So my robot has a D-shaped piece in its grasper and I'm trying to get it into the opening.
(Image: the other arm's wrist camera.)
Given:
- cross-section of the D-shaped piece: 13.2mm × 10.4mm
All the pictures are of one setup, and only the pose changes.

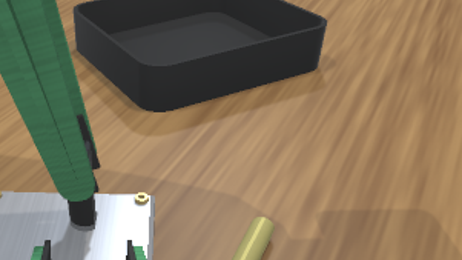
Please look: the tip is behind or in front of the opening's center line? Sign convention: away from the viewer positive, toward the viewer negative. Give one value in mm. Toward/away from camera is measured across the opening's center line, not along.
0.0

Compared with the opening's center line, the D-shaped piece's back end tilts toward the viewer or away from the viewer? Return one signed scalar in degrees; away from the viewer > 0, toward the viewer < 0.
-5

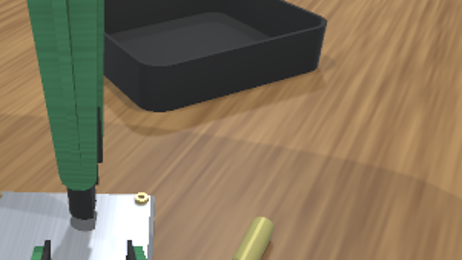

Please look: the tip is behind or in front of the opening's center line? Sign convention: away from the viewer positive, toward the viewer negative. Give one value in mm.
0.0

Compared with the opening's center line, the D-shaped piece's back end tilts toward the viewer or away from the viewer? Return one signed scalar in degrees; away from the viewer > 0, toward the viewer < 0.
0

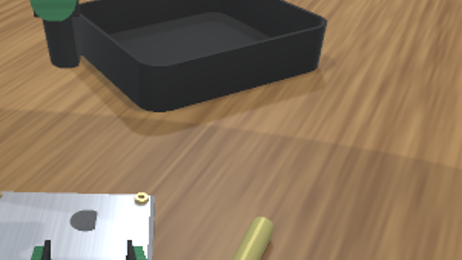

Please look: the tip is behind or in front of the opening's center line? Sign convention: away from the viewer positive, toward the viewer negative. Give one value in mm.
2.3

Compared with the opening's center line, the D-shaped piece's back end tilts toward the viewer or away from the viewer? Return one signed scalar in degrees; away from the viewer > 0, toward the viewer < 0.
-7

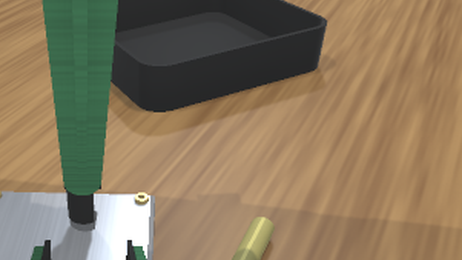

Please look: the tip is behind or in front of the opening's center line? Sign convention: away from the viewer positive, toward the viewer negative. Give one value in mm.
-2.2

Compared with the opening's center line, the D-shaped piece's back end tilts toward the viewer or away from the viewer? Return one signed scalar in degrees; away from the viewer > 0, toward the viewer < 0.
4

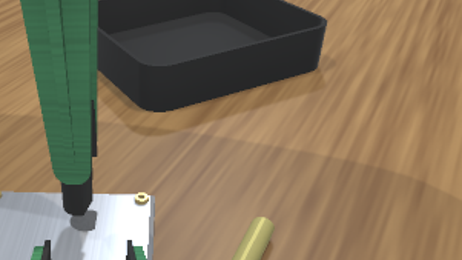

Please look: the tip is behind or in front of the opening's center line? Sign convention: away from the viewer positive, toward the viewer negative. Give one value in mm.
-1.0

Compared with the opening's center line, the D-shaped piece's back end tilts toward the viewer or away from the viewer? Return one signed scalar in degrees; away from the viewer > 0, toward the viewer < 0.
3

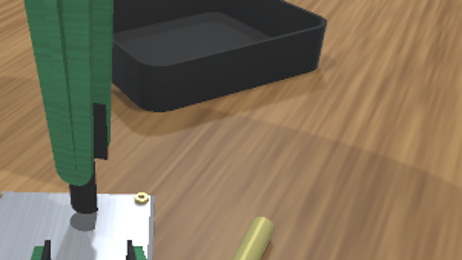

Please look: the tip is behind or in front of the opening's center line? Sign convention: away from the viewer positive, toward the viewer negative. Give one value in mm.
2.4

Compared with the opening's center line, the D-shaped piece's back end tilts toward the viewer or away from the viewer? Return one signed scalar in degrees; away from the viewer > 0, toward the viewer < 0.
-2

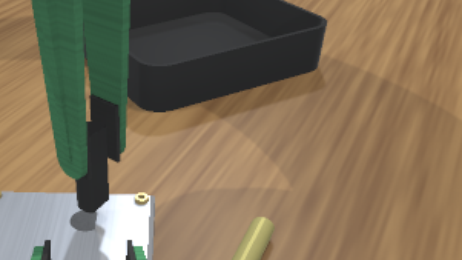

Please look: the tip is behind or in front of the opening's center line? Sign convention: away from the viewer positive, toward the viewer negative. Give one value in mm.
-0.7

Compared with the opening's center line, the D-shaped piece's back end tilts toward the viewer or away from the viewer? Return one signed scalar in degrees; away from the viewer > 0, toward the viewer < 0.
3

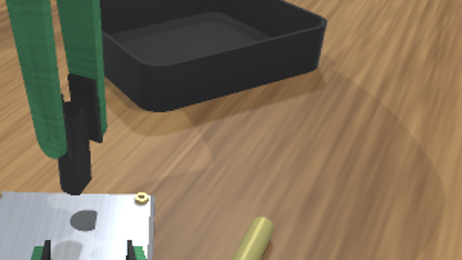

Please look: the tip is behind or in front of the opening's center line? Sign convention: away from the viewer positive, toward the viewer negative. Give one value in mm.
-0.1

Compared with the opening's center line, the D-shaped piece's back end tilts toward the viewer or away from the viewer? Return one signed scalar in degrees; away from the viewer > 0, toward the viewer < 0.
0
